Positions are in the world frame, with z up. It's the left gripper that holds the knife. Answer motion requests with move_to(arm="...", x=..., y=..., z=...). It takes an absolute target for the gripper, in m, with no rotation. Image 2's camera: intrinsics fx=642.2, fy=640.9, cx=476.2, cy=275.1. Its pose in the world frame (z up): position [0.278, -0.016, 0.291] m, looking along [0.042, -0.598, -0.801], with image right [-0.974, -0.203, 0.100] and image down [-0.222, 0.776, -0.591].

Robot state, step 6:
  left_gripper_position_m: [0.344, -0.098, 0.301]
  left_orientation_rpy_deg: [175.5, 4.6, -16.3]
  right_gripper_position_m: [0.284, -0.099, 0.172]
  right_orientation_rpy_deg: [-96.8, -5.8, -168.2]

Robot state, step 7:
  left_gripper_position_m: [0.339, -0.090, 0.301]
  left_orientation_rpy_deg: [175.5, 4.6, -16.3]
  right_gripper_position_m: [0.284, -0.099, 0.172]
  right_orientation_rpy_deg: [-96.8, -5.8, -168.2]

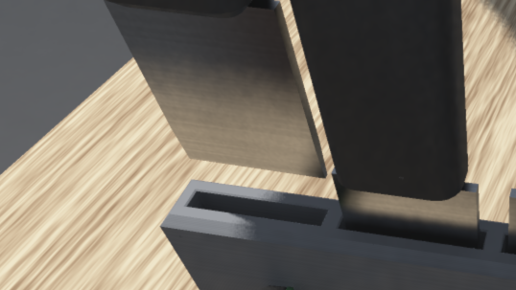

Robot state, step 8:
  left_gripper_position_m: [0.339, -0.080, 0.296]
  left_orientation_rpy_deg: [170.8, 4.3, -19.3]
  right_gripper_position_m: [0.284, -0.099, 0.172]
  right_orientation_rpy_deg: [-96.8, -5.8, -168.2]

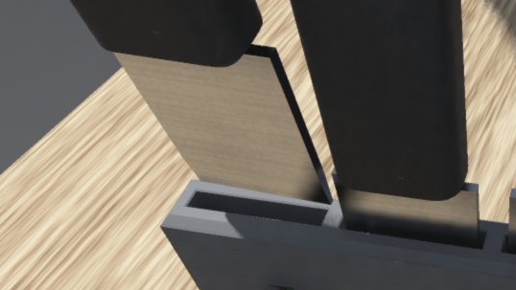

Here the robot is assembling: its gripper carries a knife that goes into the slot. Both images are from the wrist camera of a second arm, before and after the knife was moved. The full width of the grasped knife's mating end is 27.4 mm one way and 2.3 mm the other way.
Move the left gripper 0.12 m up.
move_to(arm="left", x=0.339, y=-0.080, z=0.416)

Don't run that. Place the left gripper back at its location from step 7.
move_to(arm="left", x=0.339, y=-0.090, z=0.301)
